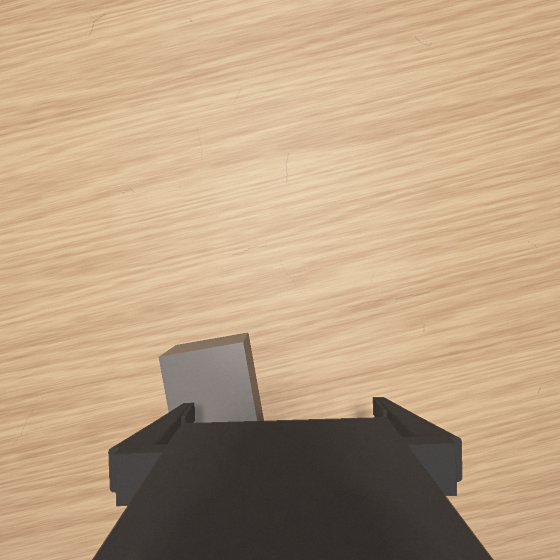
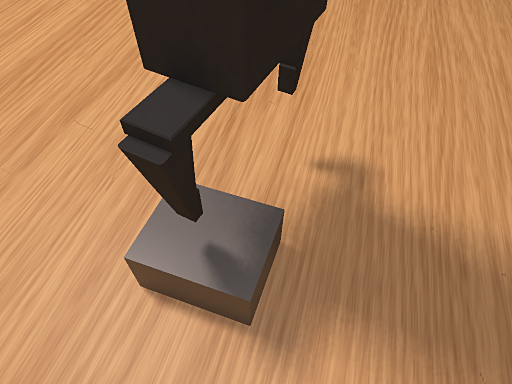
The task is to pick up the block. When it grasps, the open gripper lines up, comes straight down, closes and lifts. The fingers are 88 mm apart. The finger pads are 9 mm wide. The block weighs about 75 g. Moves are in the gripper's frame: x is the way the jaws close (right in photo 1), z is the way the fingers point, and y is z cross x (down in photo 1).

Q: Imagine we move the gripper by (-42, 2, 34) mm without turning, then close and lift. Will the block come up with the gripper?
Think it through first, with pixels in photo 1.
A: Open fingertips: (140, 392) and (286, 387)
Their height above the table: 16 mm
Way in: clear.
The fingers overlap it by 14 mm from their tips.
Width at the pads: 48 mm
Once gripped, the pads press on it about 10° from head-on.
Weight: about 75 g
Center of mass: (215, 390), 1 mm horizontally from the middle of where it's gripped
The pads can hold that.
Answer: Yes
